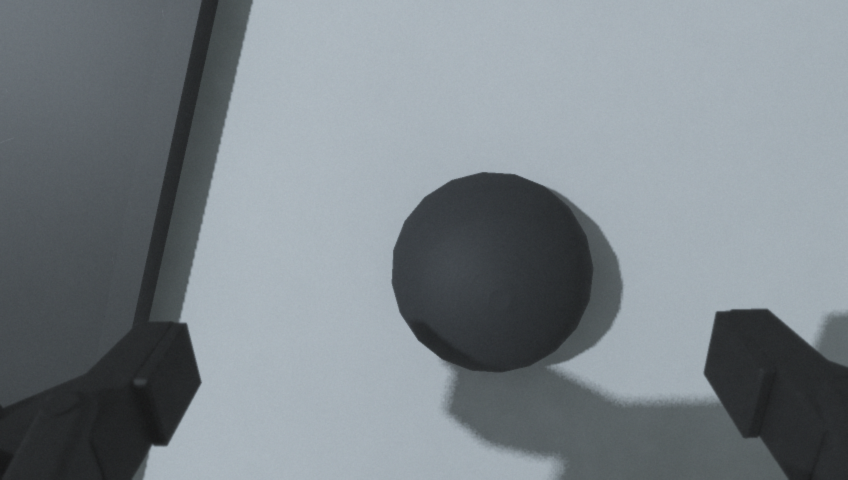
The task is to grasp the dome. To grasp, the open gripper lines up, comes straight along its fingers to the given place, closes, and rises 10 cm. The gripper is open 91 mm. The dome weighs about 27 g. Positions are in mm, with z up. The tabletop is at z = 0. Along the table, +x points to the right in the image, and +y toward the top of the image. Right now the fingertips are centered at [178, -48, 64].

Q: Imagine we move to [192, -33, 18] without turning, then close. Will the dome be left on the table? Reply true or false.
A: true

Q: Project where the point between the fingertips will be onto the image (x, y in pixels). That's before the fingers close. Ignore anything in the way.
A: [502, 223]

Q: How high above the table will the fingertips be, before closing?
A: 18 mm
